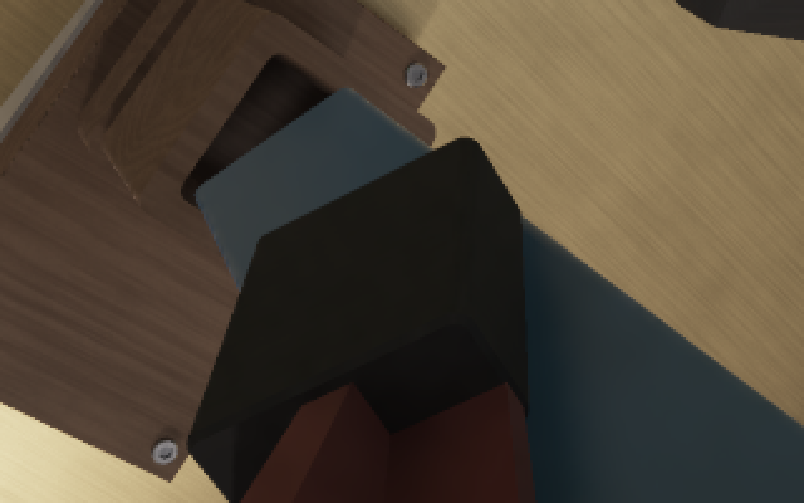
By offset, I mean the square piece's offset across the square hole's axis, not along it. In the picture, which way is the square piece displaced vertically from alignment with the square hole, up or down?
Down
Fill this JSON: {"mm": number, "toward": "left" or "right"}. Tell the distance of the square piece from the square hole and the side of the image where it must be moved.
{"mm": 3.0, "toward": "right"}
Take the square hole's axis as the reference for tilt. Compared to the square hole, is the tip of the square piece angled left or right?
Right.
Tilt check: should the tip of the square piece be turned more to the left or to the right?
left
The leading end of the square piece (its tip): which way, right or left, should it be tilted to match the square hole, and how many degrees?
Left, 5°
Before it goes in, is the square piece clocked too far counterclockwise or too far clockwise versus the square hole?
clockwise
